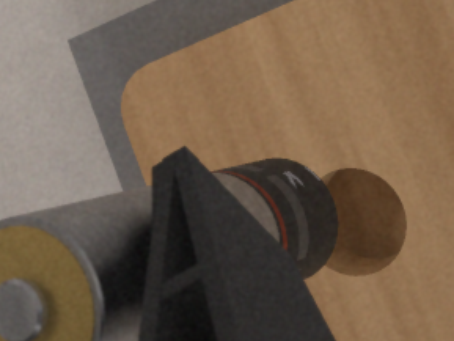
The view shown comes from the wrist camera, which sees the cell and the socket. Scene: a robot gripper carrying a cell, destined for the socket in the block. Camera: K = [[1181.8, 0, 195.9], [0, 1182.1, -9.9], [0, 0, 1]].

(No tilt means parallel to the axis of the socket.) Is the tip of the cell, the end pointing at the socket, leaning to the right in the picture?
Yes
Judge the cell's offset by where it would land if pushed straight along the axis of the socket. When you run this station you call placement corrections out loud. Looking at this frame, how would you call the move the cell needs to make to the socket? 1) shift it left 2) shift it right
2
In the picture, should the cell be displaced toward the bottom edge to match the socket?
Yes
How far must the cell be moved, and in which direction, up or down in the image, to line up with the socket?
5.1 mm down
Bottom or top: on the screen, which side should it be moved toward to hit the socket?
bottom
